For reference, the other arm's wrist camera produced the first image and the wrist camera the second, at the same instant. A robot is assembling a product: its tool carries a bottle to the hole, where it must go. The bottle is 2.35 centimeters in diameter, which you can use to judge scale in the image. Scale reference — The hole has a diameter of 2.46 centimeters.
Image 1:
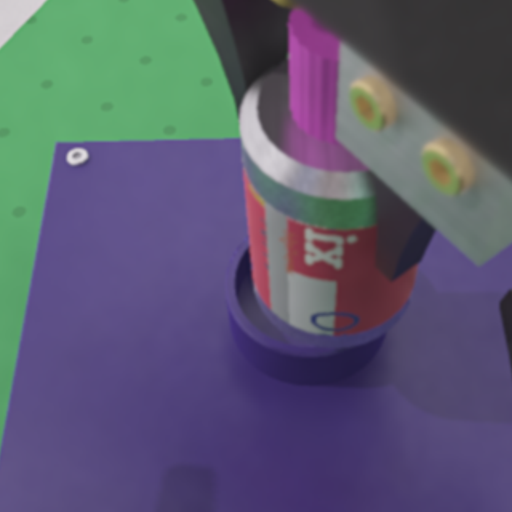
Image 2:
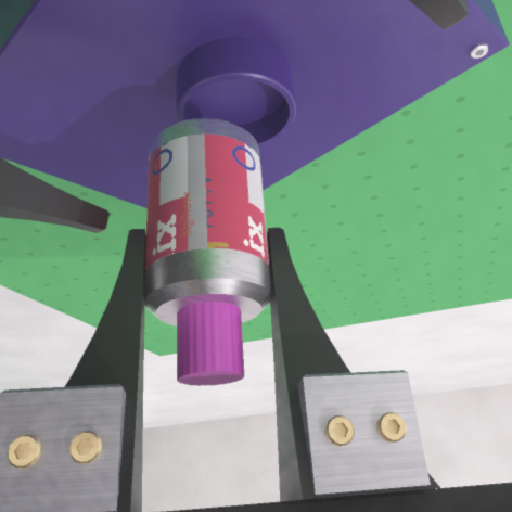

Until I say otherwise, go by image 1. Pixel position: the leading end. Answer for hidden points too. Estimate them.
[332, 284]

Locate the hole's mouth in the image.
[309, 280]

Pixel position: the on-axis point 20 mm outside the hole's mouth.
[310, 205]

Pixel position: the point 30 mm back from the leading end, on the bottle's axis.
[340, 150]

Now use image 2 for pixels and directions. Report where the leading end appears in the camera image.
[204, 146]

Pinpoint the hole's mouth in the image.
[236, 116]

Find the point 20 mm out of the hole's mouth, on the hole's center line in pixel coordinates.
[241, 190]

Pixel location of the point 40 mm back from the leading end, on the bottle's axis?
[209, 325]

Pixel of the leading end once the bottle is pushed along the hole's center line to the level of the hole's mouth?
[203, 110]

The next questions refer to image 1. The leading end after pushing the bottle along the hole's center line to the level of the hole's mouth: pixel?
[331, 318]

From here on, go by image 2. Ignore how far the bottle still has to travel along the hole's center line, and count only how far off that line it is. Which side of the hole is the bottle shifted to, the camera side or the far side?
The camera side, 2.4 mm.

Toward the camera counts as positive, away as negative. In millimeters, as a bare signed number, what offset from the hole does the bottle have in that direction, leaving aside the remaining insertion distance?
2.4

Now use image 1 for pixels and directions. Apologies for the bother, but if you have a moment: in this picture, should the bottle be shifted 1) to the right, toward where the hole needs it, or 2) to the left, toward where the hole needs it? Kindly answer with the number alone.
2

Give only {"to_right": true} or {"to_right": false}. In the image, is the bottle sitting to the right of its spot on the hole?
{"to_right": true}
